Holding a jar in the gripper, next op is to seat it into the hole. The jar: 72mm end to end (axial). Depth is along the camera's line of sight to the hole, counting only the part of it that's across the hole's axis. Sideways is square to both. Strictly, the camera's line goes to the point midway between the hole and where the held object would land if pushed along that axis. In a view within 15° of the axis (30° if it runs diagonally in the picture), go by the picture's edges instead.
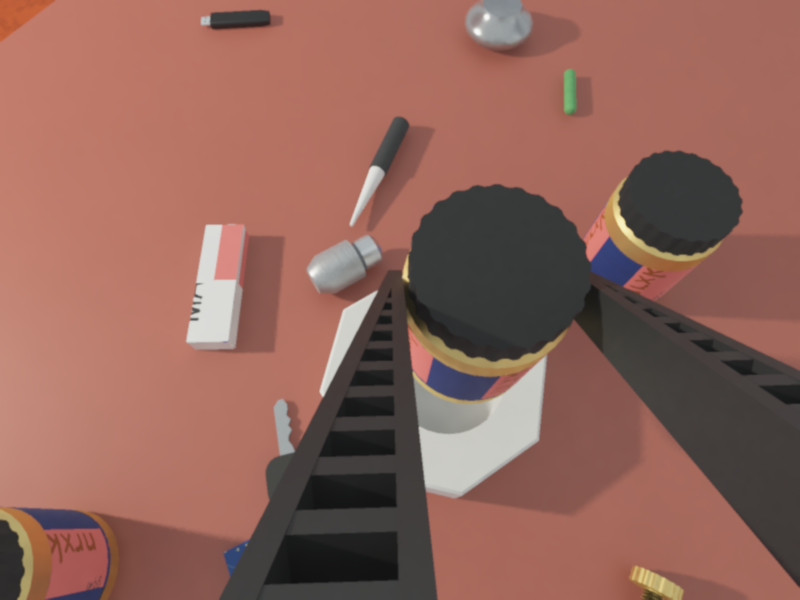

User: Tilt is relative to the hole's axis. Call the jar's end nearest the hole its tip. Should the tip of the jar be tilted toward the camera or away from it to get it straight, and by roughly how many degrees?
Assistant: Toward the camera, 2°
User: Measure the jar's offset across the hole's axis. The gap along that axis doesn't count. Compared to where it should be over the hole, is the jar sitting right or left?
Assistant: right
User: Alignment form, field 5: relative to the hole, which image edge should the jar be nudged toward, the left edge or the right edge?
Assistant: Left edge
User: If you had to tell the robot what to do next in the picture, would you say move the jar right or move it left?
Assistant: I'd say move it left.
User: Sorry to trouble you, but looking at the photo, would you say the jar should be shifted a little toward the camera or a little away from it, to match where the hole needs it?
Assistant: toward
